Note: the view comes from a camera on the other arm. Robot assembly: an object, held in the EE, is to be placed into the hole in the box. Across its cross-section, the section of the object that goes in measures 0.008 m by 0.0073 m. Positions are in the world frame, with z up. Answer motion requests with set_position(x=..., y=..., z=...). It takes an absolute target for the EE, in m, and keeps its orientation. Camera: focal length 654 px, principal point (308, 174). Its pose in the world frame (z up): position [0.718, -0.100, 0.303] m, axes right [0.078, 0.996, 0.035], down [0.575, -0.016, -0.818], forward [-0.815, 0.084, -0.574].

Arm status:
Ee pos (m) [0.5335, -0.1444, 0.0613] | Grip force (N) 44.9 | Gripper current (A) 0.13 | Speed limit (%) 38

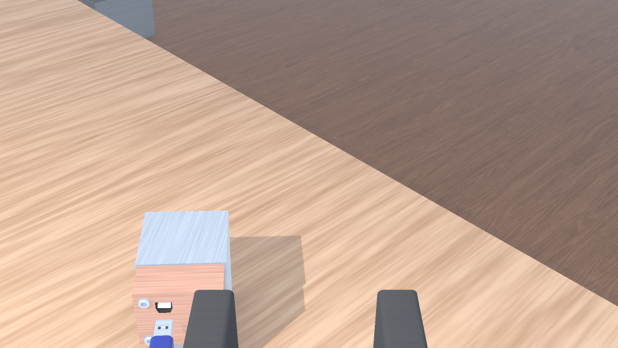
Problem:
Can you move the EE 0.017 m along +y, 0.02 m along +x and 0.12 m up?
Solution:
set_position(x=0.5535, y=-0.1274, z=0.1813)
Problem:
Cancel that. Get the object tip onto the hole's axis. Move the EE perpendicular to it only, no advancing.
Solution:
set_position(x=0.5335, y=-0.1459, z=0.0621)
